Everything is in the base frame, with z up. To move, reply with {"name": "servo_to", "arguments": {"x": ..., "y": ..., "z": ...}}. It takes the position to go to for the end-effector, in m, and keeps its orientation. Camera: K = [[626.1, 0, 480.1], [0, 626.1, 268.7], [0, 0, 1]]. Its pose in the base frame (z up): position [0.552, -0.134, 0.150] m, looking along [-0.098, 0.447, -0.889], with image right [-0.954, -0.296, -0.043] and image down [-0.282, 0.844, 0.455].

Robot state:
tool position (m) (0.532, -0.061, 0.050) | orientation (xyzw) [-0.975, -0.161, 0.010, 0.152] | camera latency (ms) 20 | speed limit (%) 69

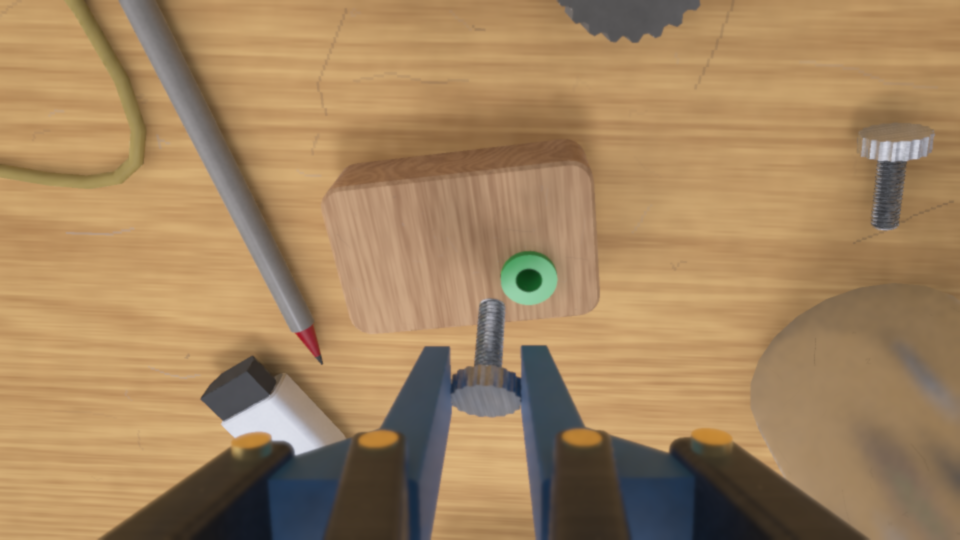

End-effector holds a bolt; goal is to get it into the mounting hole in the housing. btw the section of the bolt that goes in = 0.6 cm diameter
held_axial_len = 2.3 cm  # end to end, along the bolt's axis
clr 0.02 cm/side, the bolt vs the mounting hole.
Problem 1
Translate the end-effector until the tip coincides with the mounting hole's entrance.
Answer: {"name": "servo_to", "arguments": {"x": 0.524, "y": -0.064, "z": 0.039}}
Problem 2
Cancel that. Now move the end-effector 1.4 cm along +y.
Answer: {"name": "servo_to", "arguments": {"x": 0.532, "y": -0.047, "z": 0.050}}
